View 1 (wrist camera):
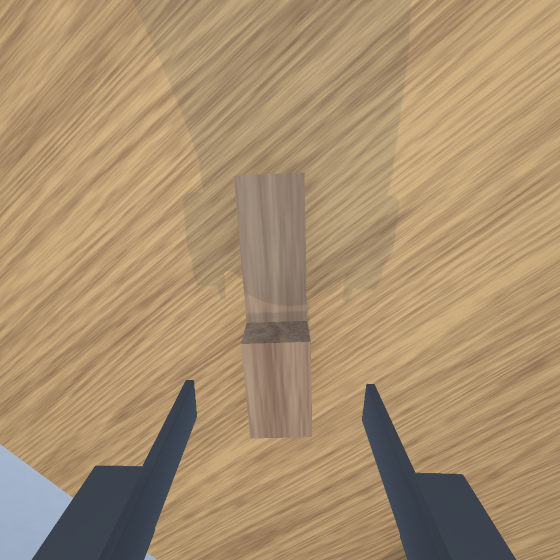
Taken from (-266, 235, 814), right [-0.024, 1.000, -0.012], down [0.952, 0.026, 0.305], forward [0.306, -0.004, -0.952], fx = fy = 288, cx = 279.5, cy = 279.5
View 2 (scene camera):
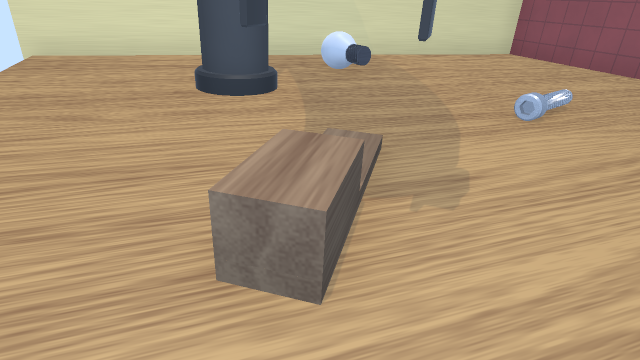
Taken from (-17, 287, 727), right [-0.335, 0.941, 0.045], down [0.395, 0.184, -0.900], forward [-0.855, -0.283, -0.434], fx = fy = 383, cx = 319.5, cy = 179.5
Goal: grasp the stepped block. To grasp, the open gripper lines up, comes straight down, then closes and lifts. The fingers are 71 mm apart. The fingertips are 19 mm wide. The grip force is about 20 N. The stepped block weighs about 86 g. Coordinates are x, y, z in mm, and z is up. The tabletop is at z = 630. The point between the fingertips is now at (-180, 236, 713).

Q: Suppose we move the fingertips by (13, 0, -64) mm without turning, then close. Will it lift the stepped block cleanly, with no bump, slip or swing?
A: Yes

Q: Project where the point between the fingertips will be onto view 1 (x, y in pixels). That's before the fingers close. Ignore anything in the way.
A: (280, 347)

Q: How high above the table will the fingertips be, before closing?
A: 19 mm

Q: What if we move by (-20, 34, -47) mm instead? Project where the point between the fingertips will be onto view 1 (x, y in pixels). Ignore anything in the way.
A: (341, 312)

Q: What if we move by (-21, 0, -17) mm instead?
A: (281, 335)

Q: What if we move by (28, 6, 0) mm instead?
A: (291, 450)

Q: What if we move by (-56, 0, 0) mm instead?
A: (283, 272)

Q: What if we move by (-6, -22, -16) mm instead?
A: (233, 363)

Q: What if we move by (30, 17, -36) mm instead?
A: (309, 399)

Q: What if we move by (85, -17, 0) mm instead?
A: (243, 534)

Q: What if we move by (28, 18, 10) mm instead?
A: (321, 472)
